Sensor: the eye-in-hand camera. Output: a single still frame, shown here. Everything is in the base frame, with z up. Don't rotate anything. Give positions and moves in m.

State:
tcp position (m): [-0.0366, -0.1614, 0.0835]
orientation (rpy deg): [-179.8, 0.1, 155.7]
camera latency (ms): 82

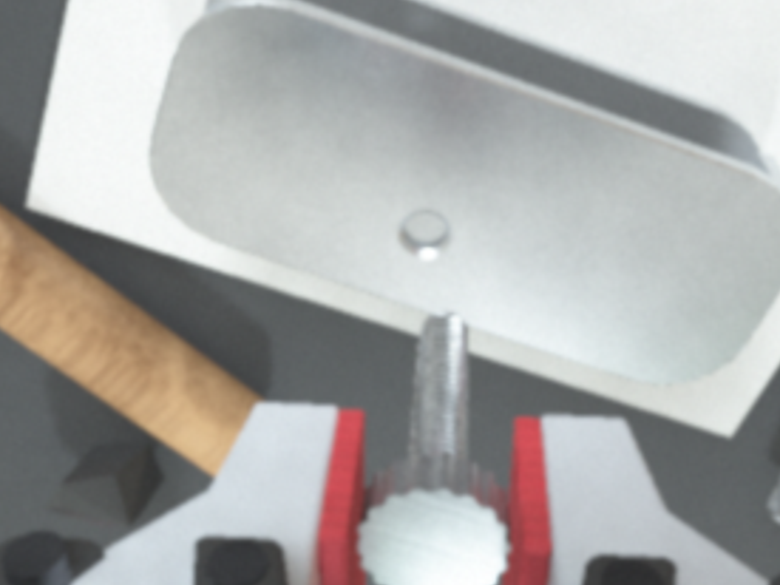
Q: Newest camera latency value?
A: 82 ms
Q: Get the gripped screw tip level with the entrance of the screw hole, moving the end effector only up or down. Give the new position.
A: [-0.0366, -0.1614, 0.0582]
